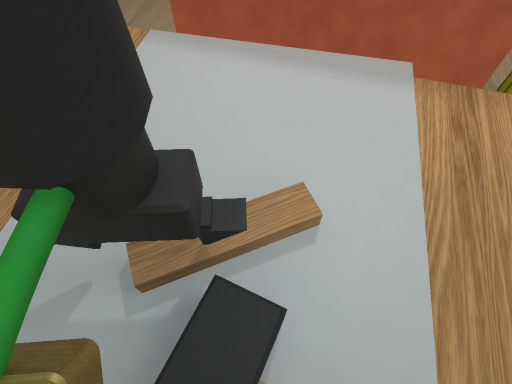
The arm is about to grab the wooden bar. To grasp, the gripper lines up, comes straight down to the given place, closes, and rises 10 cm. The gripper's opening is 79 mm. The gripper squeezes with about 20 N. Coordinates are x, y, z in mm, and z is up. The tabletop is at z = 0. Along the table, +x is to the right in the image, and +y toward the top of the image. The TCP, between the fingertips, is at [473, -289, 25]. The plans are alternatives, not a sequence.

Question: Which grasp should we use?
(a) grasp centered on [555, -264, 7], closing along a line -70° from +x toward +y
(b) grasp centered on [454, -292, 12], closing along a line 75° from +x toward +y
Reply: (a)
